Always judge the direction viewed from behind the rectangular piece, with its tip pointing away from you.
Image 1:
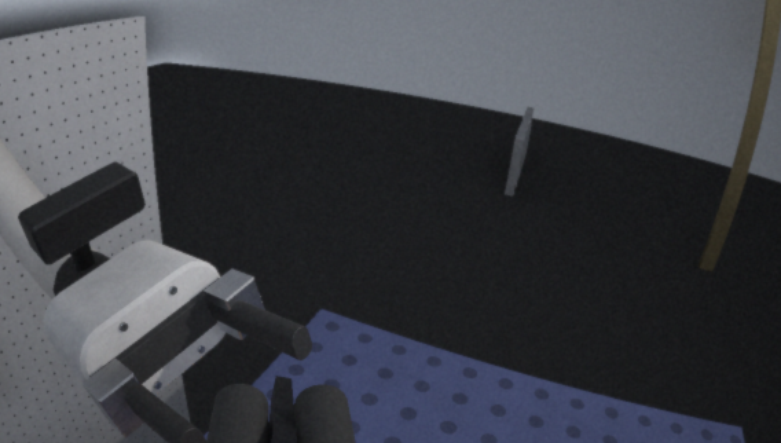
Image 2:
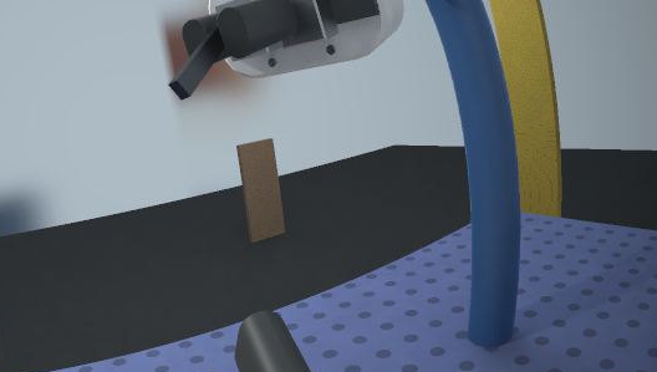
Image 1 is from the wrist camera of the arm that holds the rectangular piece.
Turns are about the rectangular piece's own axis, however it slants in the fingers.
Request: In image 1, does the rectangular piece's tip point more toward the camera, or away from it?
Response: away
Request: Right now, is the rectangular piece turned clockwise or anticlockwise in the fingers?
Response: clockwise
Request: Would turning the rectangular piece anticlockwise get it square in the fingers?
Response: yes
